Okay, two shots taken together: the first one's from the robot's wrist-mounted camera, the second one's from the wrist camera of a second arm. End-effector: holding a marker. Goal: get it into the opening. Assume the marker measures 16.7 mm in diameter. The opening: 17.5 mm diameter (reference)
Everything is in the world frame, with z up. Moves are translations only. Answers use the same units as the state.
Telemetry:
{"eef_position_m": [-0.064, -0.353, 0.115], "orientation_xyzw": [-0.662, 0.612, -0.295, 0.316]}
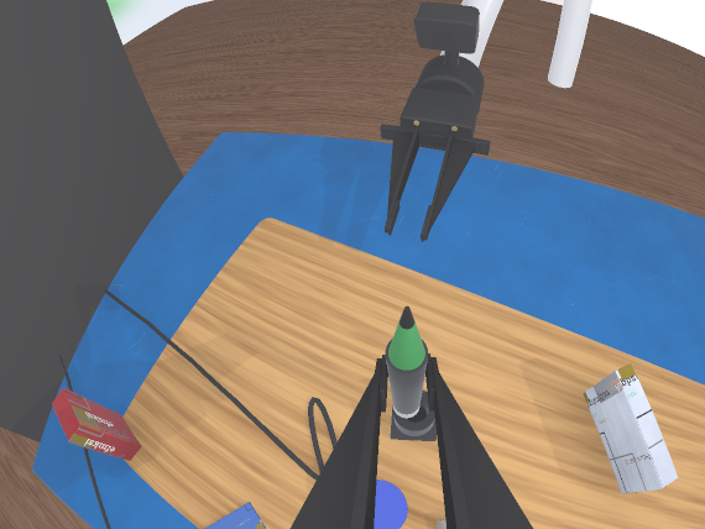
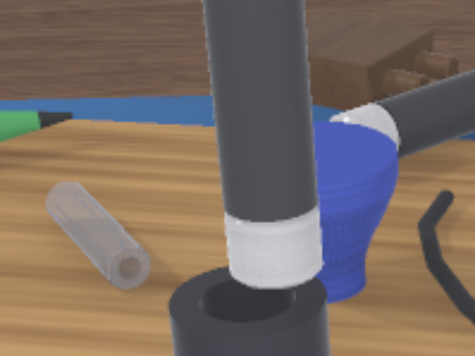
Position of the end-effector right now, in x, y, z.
[-0.064, -0.353, 0.115]
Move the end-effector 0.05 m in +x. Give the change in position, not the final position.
[0.050, 0.000, 0.000]
